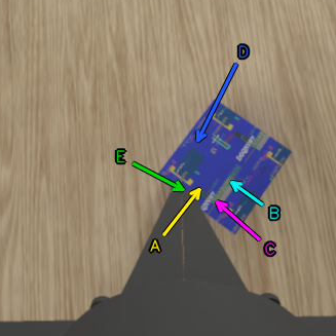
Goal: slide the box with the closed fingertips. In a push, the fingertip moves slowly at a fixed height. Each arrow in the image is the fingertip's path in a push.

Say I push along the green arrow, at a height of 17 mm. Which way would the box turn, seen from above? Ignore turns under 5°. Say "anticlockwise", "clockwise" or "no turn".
anticlockwise
